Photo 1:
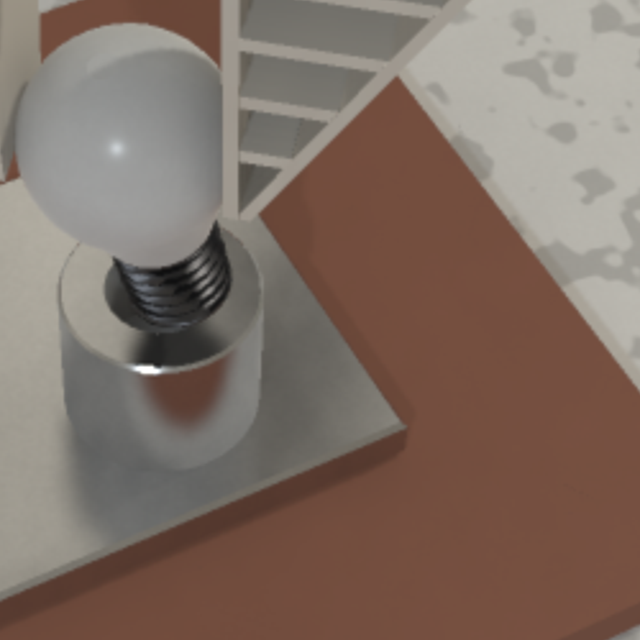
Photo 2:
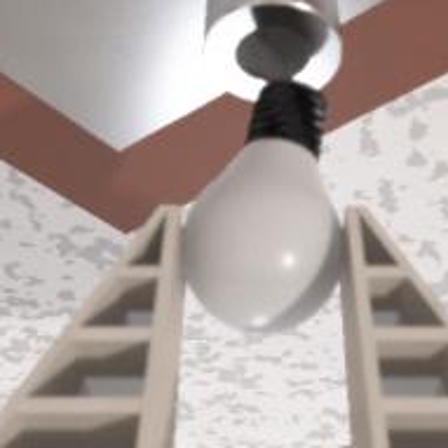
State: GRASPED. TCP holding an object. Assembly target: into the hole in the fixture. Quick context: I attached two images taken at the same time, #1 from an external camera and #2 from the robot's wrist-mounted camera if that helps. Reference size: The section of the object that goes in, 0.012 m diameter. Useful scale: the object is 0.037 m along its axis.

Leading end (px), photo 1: [181, 285]
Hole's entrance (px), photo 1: [160, 288]
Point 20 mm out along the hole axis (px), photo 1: [159, 169]
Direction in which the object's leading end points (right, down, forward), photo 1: [0.19, 0.52, 0.83]
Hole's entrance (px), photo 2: [272, 55]
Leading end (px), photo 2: [292, 99]
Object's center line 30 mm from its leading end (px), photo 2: [257, 273]
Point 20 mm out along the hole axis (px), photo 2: [273, 151]
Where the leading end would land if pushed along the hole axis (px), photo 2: [291, 72]
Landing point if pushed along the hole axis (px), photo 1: [181, 320]
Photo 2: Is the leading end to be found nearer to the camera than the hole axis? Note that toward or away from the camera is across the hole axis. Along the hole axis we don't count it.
No
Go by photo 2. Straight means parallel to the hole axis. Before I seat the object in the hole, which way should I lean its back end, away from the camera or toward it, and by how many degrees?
Toward the camera, by 6 degrees.
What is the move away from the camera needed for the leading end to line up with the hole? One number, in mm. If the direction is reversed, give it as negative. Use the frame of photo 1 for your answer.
4.6
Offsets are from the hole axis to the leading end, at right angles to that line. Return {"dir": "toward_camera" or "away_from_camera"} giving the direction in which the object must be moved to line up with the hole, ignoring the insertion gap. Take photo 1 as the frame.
{"dir": "away_from_camera"}
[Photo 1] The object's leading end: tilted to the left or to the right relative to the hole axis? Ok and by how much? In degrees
Right, 12°
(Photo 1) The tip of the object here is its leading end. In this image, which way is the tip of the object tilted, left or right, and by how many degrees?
Right, 12 degrees
